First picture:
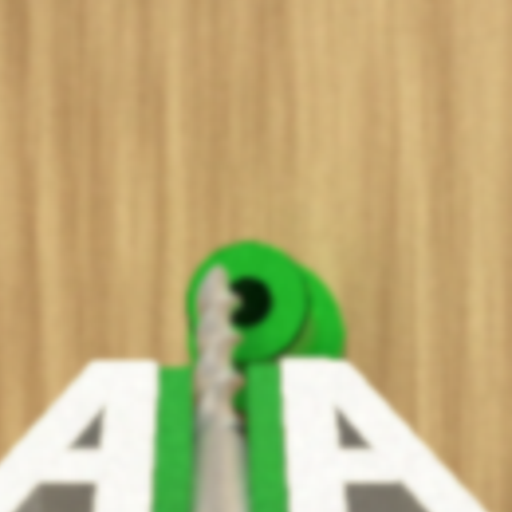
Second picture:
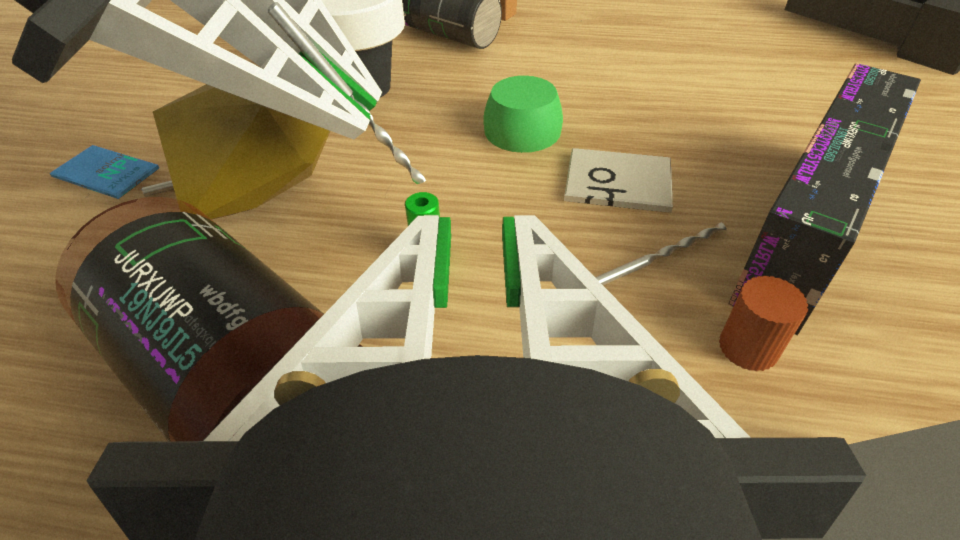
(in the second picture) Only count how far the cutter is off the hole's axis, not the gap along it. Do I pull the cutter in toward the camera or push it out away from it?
Pull it in toward the camera, 1.5 mm.
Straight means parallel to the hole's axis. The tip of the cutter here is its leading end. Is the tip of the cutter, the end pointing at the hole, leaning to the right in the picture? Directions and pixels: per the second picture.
Yes
